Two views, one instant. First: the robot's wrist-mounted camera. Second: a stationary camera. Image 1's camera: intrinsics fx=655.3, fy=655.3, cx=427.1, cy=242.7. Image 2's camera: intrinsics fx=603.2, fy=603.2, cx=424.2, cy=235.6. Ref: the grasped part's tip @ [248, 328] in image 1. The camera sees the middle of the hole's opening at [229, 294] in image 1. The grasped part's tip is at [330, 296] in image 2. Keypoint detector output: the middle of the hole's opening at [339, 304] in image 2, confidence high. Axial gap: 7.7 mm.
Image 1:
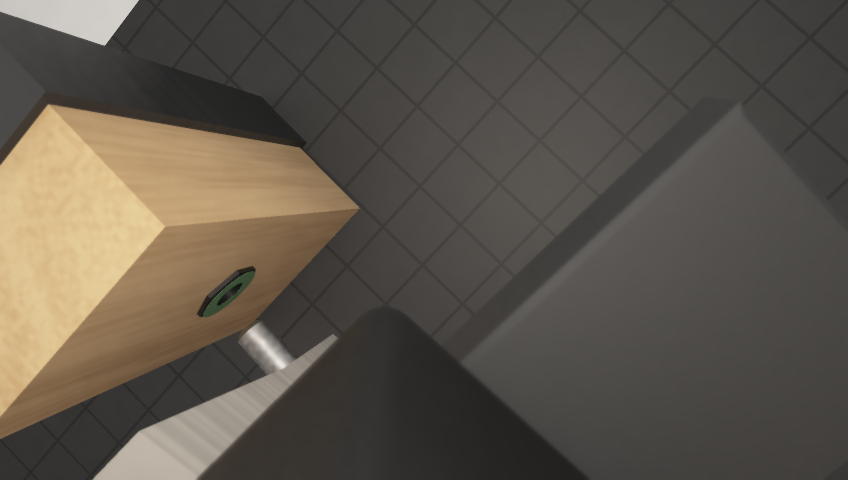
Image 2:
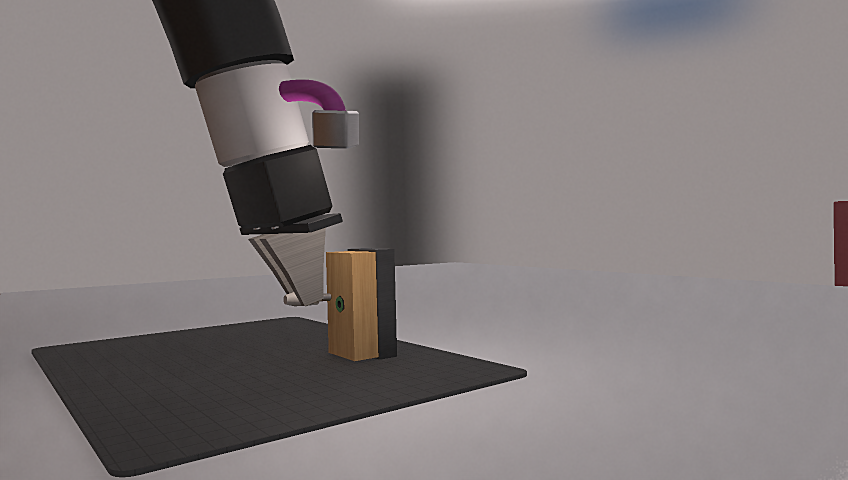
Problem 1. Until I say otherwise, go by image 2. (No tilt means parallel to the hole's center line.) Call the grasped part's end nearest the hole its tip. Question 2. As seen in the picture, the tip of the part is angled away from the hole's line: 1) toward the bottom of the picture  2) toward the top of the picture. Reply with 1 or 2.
1
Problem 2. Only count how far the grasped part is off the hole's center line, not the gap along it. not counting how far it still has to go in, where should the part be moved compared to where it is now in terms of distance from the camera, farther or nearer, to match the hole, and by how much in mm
farther, 2.1 mm
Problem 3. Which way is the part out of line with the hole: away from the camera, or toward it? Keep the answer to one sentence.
It is out of line toward the camera.
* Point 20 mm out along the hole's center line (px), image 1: [308, 376]
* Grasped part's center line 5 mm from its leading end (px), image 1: [268, 350]
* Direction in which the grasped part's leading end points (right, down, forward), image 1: [-0.69, -0.72, 0.10]
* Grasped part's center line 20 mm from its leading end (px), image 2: [305, 298]
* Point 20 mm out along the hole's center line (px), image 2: [314, 306]
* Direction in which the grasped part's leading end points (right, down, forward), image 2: [0.81, 0.00, 0.58]
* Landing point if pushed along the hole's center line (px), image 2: [339, 296]
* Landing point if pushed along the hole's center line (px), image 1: [216, 294]
